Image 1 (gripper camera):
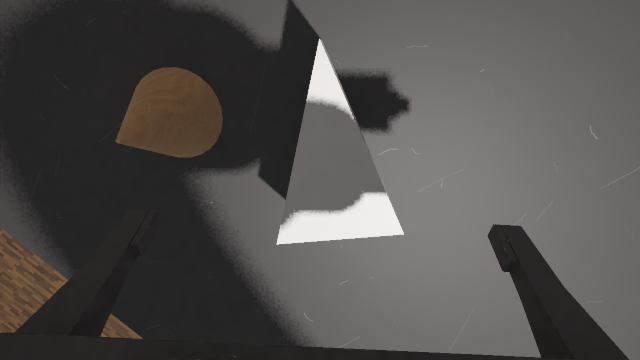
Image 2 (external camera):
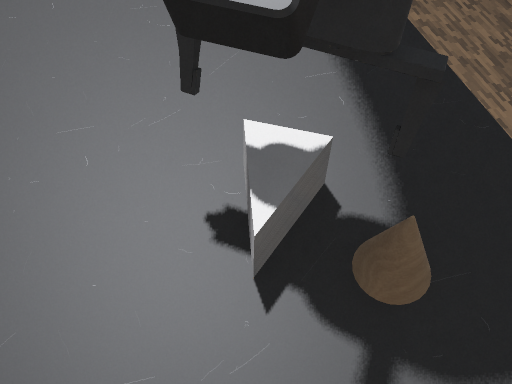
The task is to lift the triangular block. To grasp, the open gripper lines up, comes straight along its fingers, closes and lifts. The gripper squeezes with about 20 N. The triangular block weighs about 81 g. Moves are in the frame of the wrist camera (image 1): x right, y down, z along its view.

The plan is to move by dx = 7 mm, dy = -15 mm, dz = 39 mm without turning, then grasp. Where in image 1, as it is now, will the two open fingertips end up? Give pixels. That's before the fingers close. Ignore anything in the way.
(217, 170) and (462, 180)

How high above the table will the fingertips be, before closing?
29 mm

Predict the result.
It's held firmly, and lifts cleanly.
